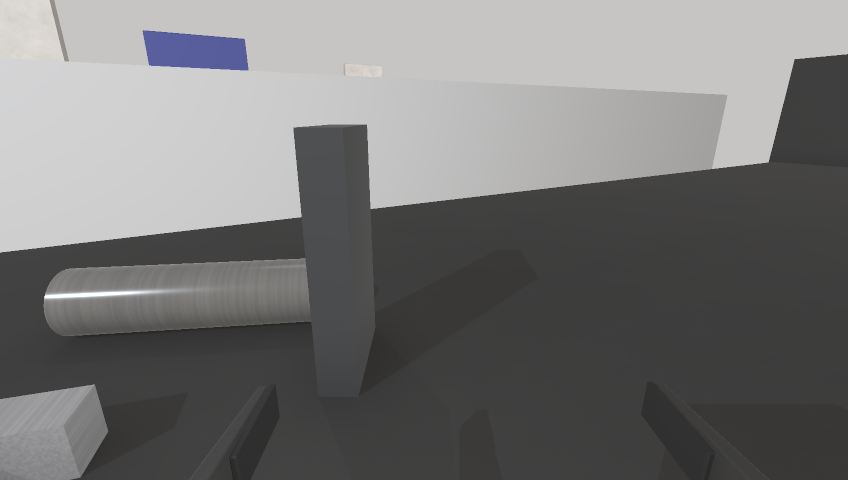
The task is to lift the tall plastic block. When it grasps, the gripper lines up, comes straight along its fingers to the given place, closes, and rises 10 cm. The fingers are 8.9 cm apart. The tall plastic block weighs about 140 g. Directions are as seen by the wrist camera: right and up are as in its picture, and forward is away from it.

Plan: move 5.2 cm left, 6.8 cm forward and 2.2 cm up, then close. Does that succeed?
No

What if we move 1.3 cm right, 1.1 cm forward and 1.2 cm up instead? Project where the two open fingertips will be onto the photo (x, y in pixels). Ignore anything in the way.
[342, 339] and [671, 337]

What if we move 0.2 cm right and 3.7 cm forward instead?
[325, 355] and [589, 354]

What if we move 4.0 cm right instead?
[442, 400] and [806, 397]

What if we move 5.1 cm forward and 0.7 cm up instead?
[327, 324] and [566, 323]
